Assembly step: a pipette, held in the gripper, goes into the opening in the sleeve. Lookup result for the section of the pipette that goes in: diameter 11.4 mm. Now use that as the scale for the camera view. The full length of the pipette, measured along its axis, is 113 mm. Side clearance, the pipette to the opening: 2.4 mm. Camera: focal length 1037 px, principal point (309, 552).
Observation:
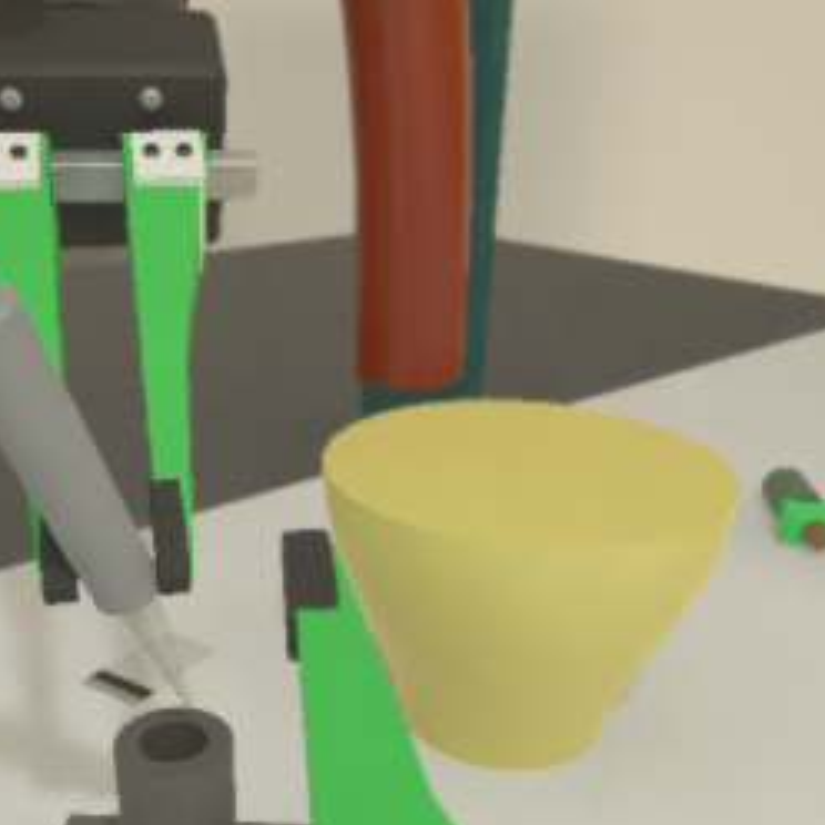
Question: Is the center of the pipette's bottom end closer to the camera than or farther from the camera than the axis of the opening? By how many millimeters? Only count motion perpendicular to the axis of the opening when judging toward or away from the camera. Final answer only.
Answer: Farther, 5.8 mm
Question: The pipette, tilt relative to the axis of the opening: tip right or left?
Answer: Right
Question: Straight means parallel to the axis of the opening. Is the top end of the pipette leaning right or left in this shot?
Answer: Left.
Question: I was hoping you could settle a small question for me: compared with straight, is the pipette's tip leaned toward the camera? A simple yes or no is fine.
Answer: No
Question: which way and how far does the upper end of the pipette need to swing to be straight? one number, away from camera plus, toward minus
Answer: +20°
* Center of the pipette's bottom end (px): (189, 702)
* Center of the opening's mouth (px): (173, 741)
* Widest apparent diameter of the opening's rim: 70 px
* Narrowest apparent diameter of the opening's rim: 41 px
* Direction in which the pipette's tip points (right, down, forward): [0.22, 0.66, 0.72]
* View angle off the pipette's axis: 39 deg
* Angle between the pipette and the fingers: 77 deg
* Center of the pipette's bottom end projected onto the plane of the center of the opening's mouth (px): (190, 725)
